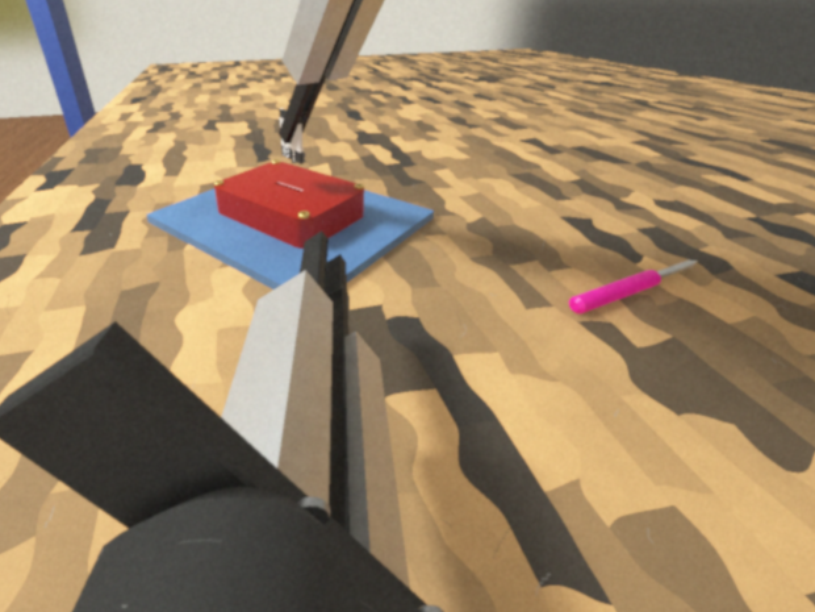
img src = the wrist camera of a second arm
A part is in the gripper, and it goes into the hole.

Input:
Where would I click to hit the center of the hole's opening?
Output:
[288, 186]
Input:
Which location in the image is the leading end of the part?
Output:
[292, 159]
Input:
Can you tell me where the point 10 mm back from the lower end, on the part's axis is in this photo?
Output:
[291, 145]
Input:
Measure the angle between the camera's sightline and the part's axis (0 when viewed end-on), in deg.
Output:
71
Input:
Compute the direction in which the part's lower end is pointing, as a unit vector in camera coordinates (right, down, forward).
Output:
[0.01, 0.86, 0.51]
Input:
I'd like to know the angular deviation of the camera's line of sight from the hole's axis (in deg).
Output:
68
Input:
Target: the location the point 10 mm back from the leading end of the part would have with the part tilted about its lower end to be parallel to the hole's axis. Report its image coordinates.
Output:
[291, 145]
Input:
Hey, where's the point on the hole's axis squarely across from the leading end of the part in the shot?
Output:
[286, 158]
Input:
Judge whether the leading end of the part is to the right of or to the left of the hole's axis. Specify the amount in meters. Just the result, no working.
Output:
0.0039 m right
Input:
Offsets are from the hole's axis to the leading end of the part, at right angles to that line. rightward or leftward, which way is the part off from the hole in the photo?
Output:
rightward
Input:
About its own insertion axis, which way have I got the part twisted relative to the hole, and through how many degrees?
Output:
Clockwise, through 14 degrees.
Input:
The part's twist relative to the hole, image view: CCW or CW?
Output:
CW
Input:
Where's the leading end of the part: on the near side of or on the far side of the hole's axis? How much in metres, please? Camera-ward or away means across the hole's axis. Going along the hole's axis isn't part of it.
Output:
Hard to tell from this view: probably between 0.0110 m to the near side and 0.0000 m. A closer look or another angle would help.
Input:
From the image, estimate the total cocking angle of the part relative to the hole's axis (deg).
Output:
0
